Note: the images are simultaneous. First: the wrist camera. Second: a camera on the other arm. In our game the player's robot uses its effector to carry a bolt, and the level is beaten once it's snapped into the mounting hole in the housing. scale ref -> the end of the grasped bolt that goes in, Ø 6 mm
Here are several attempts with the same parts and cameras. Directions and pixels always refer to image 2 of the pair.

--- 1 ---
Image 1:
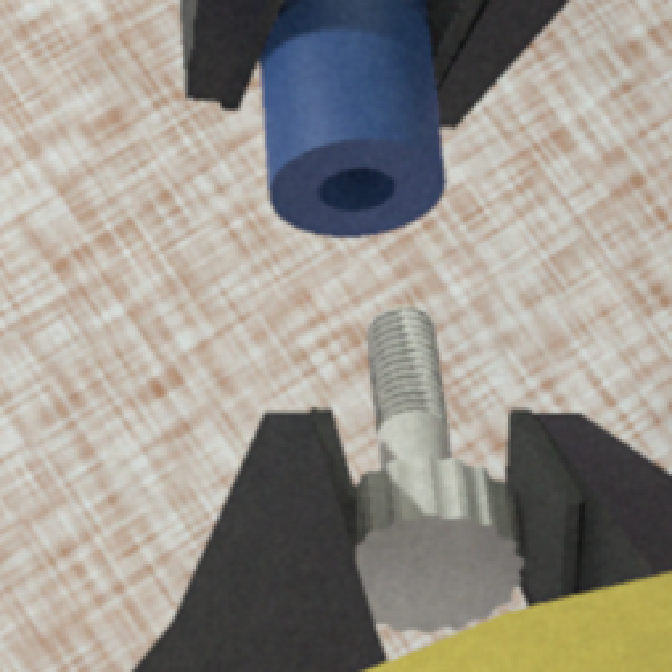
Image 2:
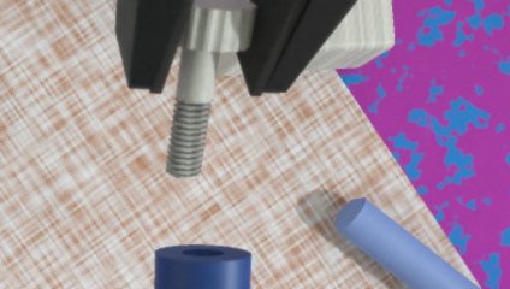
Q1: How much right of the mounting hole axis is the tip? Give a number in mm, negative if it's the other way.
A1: -3.6

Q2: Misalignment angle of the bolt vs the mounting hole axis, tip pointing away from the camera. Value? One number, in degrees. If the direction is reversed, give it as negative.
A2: +14

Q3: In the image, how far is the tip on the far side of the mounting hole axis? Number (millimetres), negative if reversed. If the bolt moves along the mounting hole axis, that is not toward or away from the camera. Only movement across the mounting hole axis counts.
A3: +1.3

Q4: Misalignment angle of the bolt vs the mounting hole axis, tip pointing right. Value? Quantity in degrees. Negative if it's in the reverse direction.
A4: -7
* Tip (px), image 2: [182, 173]

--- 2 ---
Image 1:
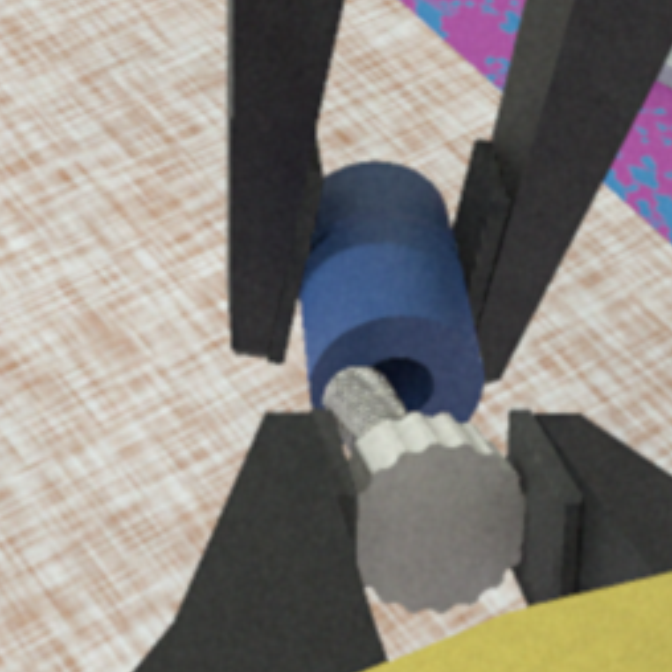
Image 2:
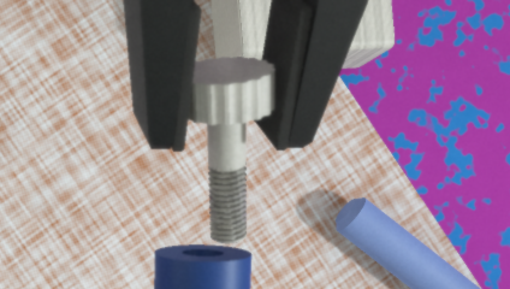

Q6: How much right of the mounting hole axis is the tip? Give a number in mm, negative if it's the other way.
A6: +4.0

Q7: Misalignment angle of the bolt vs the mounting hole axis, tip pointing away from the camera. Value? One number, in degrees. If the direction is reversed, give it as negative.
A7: +17

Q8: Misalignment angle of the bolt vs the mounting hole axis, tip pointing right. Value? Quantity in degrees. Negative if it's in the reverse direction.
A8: +3
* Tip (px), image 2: [228, 236]

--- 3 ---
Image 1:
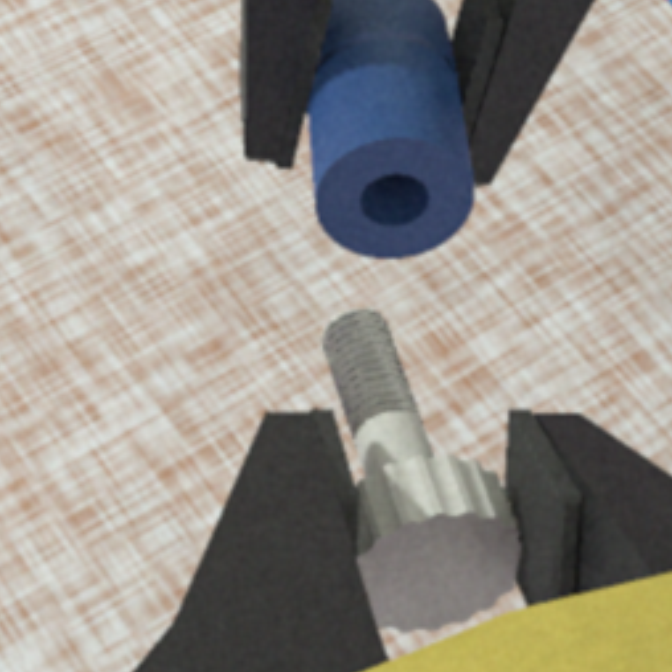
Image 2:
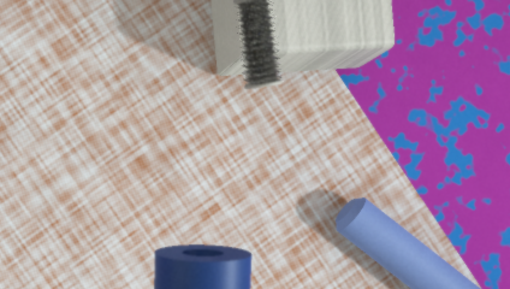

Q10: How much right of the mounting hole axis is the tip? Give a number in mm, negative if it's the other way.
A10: +8.4

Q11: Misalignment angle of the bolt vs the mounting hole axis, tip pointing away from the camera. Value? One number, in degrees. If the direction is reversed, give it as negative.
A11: +3

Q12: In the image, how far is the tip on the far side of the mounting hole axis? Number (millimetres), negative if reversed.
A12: -5.6

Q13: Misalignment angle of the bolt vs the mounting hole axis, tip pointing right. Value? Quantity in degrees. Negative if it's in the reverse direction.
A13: +9
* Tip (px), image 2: [263, 85]
